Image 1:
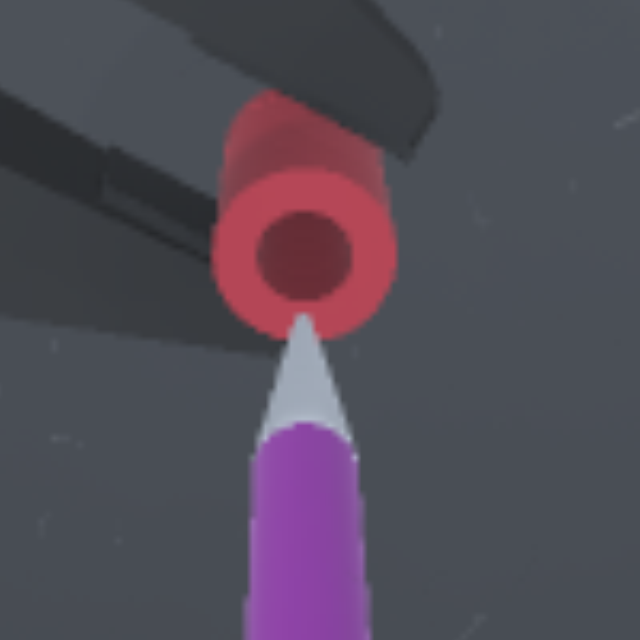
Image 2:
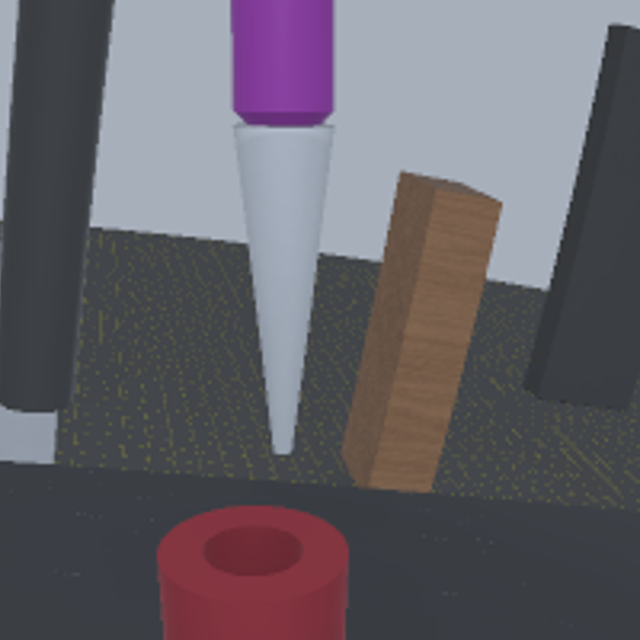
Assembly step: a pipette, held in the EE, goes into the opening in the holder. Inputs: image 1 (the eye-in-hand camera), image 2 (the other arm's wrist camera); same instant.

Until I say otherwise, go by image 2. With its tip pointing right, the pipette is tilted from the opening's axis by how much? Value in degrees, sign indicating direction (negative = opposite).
-1

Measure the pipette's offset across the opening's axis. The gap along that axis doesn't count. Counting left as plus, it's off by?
-2.4 mm

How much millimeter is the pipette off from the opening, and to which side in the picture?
2.4 mm to the right
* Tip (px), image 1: (302, 322)
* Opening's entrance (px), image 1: (304, 256)
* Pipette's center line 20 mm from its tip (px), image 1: (305, 434)
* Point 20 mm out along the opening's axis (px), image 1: (306, 349)
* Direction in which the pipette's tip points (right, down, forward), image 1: [0.05, -0.38, 0.92]
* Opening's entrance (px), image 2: (252, 549)
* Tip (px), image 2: (282, 450)
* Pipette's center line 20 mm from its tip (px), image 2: (283, 185)
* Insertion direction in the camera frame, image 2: [0.03, 0.88, 0.47]
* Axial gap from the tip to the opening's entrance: 8.0 mm
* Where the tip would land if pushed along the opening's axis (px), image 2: (282, 541)
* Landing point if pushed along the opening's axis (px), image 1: (302, 287)

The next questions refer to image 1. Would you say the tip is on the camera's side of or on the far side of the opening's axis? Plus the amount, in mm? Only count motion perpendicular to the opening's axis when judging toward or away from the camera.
2.7 mm to the far side

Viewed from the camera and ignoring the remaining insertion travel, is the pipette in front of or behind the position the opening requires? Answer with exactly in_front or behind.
behind
